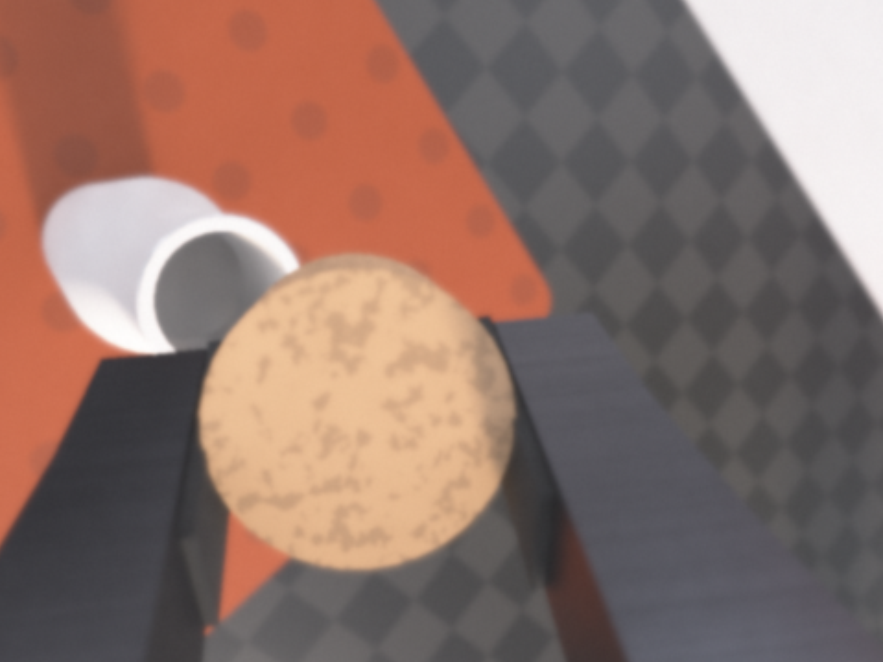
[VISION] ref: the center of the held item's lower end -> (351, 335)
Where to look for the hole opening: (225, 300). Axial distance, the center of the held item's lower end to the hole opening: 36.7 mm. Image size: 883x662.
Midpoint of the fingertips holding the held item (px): (355, 370)
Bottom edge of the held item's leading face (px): (352, 406)
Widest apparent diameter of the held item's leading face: 147 px
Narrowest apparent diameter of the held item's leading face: 143 px
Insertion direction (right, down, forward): [-0.43, -0.17, 0.89]
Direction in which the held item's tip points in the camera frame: [-0.09, -0.23, 0.97]
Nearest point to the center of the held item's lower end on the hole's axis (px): (325, 349)
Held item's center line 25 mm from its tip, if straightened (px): (506, 398)
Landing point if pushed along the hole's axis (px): (244, 291)

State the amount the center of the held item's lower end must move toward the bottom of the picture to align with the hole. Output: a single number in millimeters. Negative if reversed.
1.0

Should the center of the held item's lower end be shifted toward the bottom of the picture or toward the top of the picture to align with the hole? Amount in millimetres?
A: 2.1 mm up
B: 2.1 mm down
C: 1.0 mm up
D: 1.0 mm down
D

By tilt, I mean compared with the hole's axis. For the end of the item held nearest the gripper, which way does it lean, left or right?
left

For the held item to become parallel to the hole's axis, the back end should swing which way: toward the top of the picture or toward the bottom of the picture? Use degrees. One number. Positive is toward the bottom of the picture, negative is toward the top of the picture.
-2

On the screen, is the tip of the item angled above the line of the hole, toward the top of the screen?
Yes
